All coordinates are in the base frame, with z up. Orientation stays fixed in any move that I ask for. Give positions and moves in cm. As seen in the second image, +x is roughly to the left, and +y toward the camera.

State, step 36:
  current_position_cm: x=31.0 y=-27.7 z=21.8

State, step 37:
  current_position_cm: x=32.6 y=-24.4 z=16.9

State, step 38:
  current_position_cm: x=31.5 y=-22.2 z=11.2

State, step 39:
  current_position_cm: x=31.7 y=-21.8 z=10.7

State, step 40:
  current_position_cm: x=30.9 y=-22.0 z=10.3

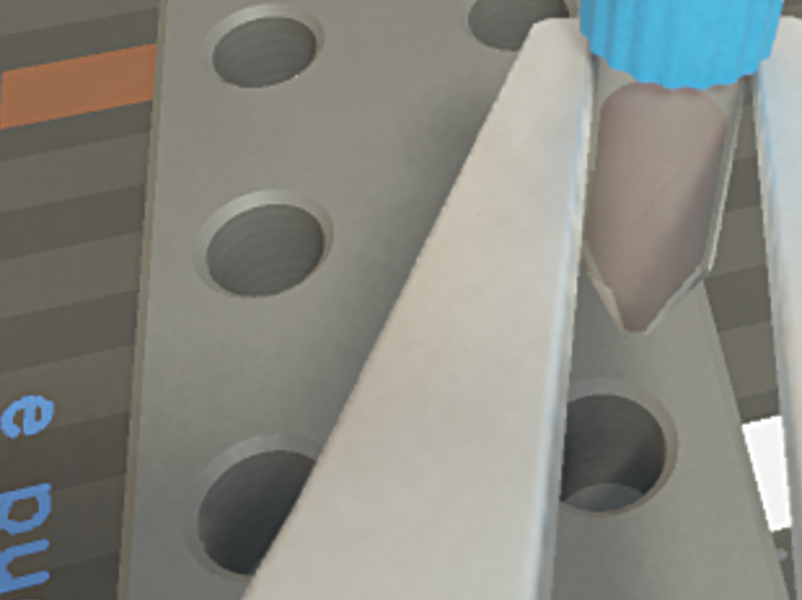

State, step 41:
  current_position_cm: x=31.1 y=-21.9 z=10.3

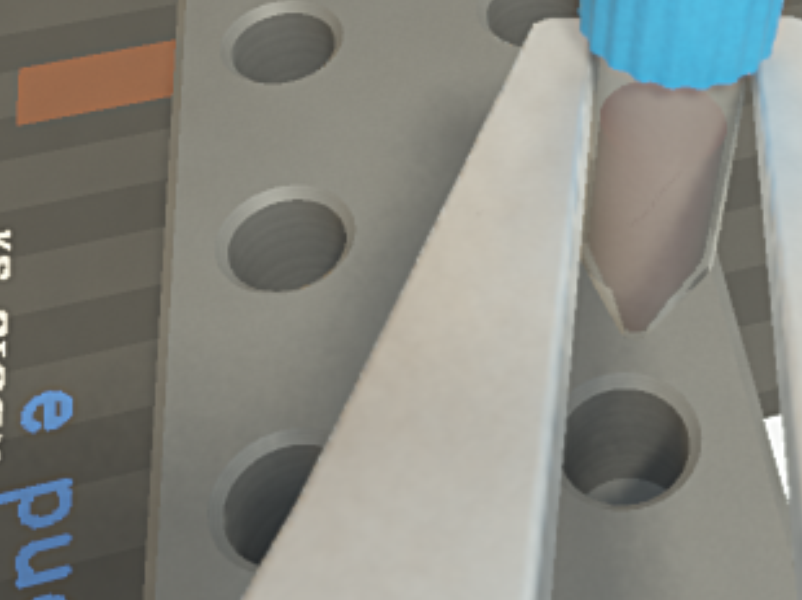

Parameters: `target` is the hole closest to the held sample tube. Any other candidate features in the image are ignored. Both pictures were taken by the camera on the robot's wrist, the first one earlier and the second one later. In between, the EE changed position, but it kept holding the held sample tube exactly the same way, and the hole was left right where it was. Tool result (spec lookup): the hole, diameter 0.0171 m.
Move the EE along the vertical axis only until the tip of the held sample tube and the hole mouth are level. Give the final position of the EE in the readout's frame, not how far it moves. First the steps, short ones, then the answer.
Now at x=31.1 y=-21.9 z=10.3
Move by x=0.0 y=0.0 z=-3.0
x: 31.1 + 0.0 = 31.1
y: -21.9 + 0.0 = -21.9
z: 10.3 - 3.0 = 7.3
=> x=31.1 y=-21.9 z=7.3
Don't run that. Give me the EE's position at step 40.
x=30.9 y=-22.0 z=10.3
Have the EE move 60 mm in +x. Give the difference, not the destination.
x=6.0 y=0.0 z=0.0
